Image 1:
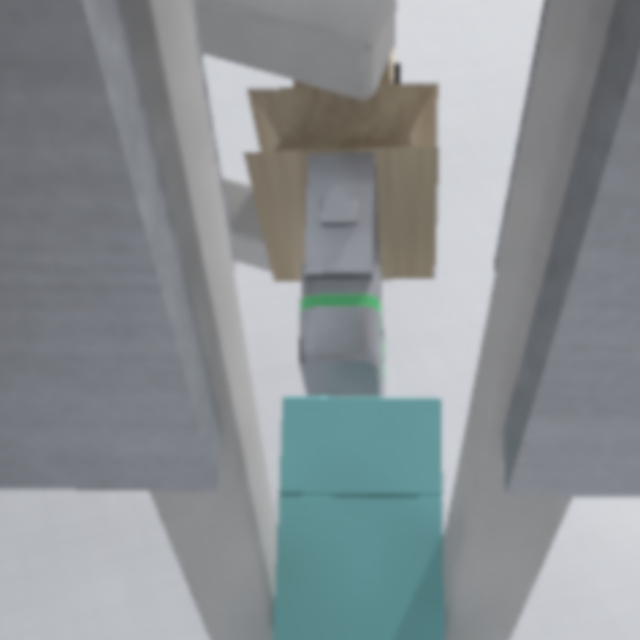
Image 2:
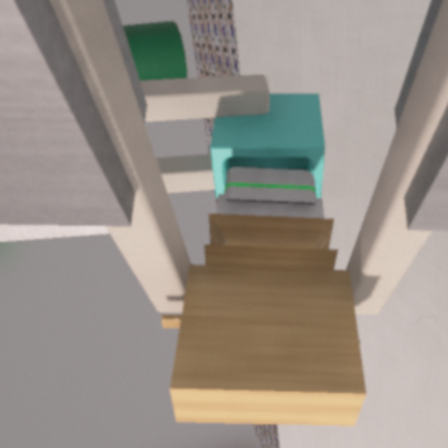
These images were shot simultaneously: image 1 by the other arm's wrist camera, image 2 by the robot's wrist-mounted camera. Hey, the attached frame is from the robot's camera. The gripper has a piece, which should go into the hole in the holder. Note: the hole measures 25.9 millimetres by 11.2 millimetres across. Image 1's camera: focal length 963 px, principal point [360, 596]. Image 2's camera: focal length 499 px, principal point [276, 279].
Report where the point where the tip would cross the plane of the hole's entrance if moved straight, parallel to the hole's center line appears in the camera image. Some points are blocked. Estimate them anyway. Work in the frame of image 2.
[270, 167]
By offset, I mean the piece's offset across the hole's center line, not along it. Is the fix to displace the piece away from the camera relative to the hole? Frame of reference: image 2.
Yes
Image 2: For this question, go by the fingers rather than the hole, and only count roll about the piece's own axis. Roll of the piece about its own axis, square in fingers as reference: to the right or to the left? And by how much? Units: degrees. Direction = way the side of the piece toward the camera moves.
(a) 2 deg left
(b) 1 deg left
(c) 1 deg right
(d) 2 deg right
d
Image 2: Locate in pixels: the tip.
[270, 183]
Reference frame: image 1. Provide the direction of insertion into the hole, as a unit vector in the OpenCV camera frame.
[-0.01, 0.96, -0.28]
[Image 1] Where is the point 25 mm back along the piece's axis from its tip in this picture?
[347, 248]
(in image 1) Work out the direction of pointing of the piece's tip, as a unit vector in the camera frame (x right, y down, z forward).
[-0.01, 0.96, -0.28]
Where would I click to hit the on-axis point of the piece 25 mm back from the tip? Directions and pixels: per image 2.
[269, 242]
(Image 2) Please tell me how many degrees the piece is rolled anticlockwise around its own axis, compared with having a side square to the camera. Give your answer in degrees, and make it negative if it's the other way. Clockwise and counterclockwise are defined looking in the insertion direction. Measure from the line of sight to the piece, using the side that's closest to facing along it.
-2
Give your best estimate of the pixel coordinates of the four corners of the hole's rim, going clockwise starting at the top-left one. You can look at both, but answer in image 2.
[223, 158], [312, 158], [310, 189], [226, 189]
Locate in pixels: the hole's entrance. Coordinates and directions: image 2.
[268, 174]
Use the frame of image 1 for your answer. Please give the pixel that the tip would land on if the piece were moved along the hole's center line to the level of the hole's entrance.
[343, 456]
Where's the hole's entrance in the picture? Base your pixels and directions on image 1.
[361, 455]
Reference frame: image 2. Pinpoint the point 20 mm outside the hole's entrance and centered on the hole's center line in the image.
[267, 217]
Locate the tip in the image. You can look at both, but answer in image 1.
[344, 406]
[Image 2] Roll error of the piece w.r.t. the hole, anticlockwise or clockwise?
Clockwise
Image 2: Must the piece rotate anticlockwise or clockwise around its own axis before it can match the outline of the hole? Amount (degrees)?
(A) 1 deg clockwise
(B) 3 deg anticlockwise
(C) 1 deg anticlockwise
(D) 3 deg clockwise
B
